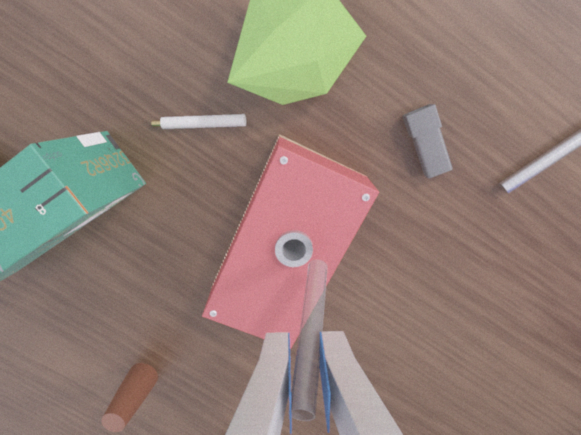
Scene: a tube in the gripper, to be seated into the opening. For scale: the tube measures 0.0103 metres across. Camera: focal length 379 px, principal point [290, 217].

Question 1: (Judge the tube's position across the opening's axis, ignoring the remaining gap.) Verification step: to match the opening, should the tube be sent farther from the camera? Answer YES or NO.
NO
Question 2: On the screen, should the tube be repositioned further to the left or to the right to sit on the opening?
It should be repositioned further to the left.
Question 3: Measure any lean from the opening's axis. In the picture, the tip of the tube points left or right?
right
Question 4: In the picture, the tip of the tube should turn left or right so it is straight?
left
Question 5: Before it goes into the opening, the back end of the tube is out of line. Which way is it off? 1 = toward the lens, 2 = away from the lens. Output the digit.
2
